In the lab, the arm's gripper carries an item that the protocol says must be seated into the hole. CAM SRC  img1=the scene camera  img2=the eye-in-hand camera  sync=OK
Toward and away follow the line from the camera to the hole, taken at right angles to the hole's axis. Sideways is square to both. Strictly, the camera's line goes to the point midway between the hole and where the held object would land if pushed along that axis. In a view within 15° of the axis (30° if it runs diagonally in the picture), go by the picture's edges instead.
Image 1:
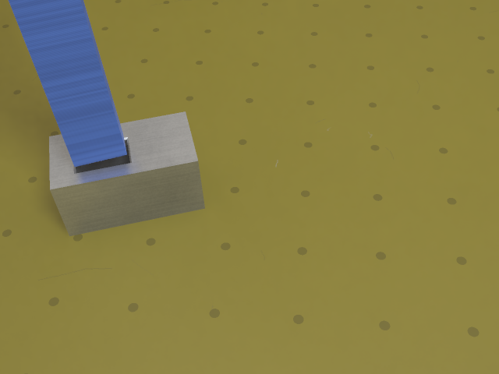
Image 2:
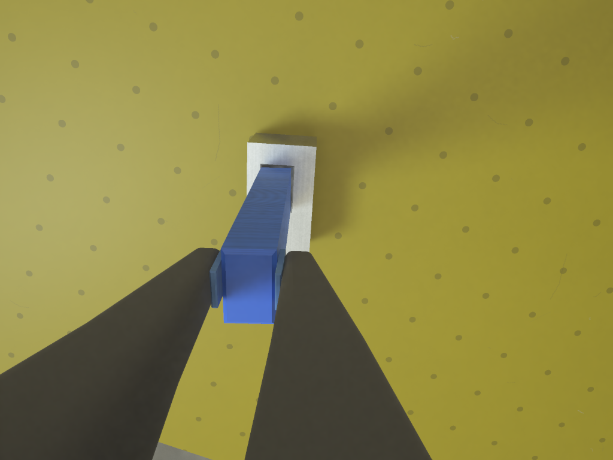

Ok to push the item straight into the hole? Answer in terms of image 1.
Yes. It's lined up and straight, so guide it straight in.
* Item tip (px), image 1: [100, 151]
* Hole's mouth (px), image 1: [101, 154]
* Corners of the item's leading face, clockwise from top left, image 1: [76, 147], [121, 137], [124, 155], [78, 166]
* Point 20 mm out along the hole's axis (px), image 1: [90, 117]
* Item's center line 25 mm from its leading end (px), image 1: [83, 102]
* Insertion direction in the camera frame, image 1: [0.04, 0.68, 0.73]
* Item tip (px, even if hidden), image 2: [276, 189]
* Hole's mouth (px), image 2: [276, 188]
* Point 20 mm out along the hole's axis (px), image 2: [272, 201]
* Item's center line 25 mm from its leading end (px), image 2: [272, 203]
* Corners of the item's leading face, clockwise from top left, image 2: [263, 169], [288, 170], [288, 208], [264, 208]
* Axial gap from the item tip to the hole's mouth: 1.9 mm
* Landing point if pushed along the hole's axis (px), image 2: [276, 188]
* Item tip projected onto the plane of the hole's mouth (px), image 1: [101, 155]

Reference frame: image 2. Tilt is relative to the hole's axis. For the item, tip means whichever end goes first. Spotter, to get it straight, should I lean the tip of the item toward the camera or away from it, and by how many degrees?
Toward the camera, 2°

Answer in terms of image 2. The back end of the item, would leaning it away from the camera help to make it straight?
Yes
